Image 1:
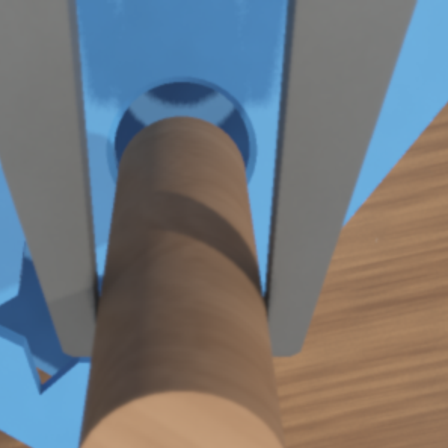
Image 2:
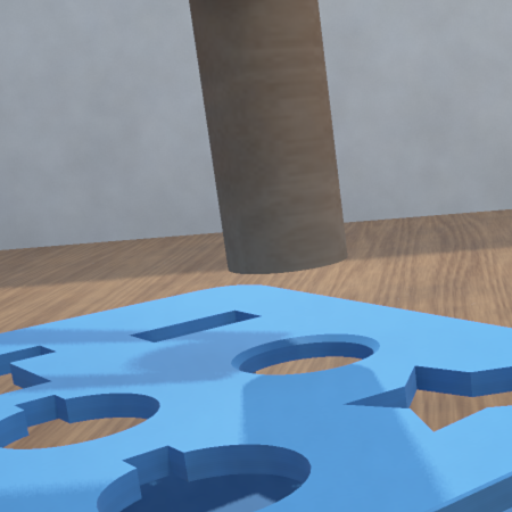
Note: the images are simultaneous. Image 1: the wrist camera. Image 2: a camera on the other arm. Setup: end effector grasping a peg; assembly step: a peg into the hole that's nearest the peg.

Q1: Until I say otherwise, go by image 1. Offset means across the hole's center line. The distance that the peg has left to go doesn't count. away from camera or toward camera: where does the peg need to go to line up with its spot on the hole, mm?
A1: away from camera, 1 mm
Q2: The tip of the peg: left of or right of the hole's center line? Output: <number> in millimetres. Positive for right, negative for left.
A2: 0
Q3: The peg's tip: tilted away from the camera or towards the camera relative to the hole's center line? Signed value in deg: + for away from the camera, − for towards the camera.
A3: 0
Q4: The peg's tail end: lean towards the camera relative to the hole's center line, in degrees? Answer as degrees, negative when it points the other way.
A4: 0
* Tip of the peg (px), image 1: (181, 180)
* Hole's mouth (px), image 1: (181, 153)
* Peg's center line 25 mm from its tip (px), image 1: (181, 231)
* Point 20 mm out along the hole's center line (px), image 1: (181, 188)
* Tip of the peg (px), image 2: (288, 262)
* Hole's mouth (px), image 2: (306, 352)
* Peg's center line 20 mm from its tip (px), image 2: (275, 165)
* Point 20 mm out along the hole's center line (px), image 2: (295, 260)
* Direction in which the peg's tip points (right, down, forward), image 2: [0.08, 0.97, 0.24]
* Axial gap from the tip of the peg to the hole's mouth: 20 mm
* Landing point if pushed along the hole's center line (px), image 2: (299, 353)
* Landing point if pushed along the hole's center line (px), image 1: (181, 146)
